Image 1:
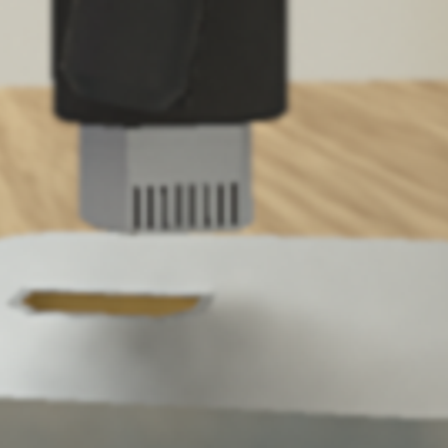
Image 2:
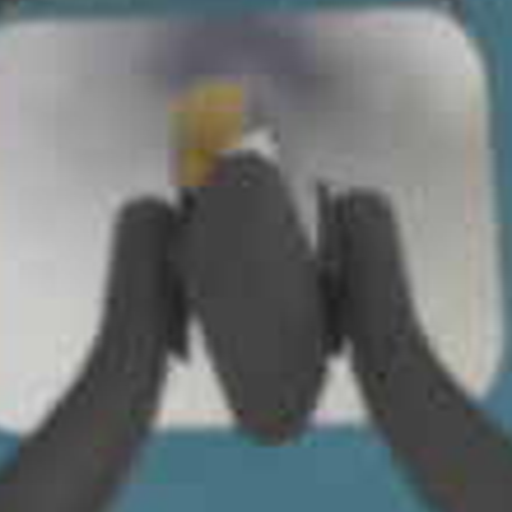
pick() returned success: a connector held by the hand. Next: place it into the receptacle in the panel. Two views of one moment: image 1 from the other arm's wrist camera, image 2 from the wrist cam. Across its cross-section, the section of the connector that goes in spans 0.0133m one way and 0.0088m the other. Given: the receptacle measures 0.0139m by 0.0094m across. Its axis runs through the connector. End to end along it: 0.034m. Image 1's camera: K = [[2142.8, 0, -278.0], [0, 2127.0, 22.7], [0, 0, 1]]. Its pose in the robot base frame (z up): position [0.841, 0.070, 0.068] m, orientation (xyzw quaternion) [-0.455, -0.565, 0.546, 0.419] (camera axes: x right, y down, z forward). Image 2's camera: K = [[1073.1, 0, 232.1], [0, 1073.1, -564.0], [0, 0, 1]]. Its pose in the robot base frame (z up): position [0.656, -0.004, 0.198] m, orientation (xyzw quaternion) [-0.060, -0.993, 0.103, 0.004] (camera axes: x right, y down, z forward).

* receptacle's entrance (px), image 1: (107, 304)
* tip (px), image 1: (171, 225)
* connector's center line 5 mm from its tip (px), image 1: (170, 165)
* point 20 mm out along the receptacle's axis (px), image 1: (103, 58)
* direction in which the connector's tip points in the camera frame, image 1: [0.02, 1.00, 0.05]
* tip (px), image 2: (254, 196)
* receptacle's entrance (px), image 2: (208, 141)
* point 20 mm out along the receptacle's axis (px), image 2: (204, 215)
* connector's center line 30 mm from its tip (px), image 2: (258, 338)
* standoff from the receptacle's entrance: 5.6 mm
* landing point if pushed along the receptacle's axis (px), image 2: (253, 176)
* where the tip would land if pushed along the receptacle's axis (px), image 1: (171, 292)
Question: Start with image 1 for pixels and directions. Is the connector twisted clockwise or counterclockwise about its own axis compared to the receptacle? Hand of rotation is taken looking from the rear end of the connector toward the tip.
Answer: counterclockwise
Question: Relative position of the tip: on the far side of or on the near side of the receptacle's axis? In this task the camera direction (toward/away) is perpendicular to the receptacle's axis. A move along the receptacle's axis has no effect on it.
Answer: far side
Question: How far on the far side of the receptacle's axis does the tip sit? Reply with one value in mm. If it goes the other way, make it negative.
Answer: 5.3
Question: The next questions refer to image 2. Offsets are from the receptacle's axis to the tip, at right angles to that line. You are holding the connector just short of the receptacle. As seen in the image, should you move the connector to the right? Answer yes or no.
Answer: No
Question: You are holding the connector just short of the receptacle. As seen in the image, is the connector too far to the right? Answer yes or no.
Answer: Yes
